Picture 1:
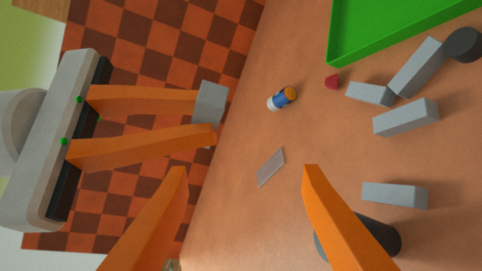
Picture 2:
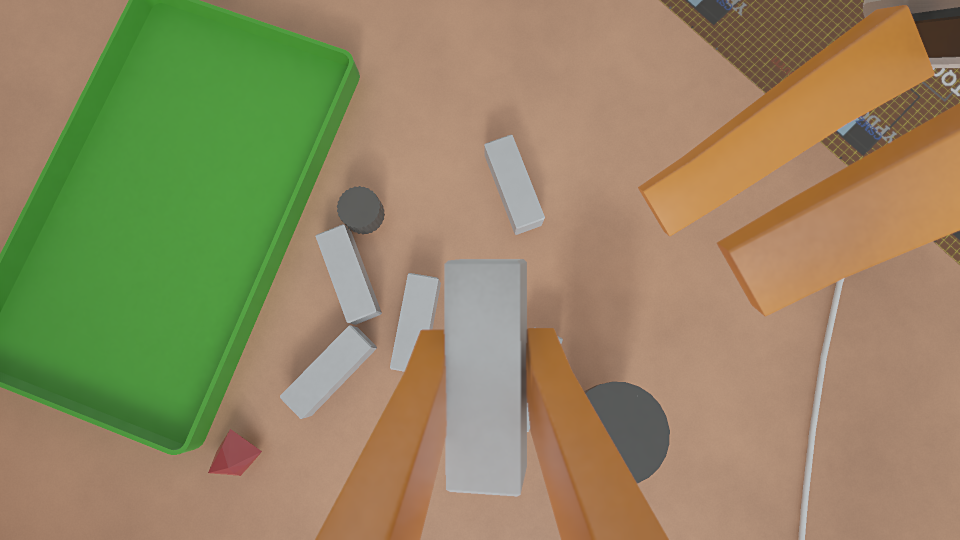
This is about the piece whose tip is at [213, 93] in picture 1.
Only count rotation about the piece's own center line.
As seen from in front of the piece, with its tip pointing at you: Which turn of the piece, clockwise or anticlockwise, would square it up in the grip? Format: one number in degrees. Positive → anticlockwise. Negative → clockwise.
9
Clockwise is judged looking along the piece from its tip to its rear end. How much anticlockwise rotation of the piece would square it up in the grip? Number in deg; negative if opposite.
9
